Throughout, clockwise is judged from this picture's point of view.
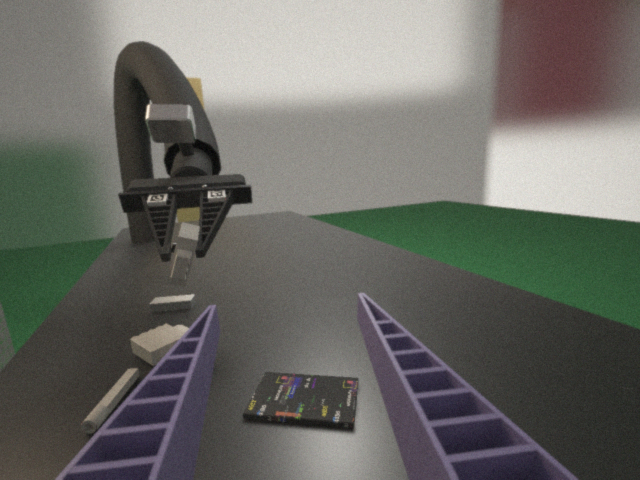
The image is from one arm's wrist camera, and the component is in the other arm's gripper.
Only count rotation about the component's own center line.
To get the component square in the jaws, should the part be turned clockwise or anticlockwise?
Anticlockwise
